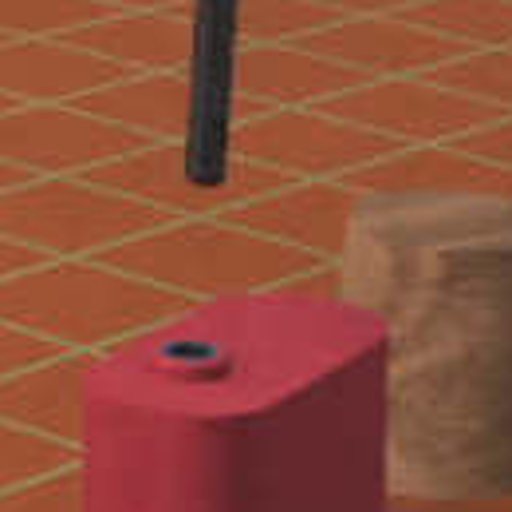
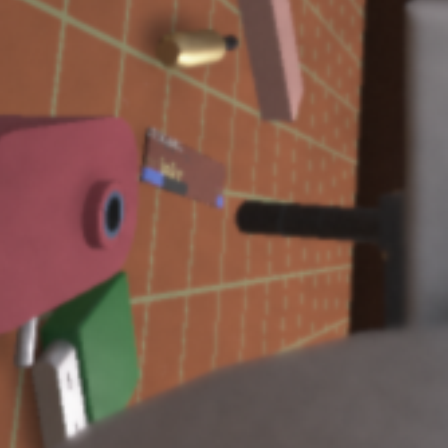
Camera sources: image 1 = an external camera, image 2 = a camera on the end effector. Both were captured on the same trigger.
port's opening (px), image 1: (189, 351)
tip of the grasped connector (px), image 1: (204, 184)
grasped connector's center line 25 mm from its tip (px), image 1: (215, 14)
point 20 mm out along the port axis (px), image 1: (189, 224)
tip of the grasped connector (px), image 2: (240, 216)
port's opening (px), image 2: (113, 214)
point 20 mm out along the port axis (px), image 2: (217, 215)
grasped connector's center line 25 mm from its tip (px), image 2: (367, 225)
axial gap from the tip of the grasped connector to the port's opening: 25.4 mm
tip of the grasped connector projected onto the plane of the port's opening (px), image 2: (105, 214)
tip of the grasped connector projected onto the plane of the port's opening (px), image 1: (203, 345)
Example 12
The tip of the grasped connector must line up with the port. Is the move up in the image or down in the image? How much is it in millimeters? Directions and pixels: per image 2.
up, 0.1 mm
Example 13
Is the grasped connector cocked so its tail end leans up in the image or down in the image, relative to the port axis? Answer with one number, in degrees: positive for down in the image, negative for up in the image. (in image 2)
3
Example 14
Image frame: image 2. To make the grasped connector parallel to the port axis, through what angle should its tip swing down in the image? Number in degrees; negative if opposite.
3
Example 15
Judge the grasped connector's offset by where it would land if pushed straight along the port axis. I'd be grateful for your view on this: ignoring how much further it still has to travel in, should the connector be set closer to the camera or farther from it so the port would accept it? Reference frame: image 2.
farther
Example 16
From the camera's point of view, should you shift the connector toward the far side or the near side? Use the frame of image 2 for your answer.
The far side
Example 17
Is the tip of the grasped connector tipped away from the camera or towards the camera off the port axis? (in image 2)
away
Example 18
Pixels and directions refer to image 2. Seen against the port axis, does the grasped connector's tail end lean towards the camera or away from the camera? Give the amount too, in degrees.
towards, 10°
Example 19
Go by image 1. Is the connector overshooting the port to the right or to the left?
right
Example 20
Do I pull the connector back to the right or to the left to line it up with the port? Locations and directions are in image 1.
left
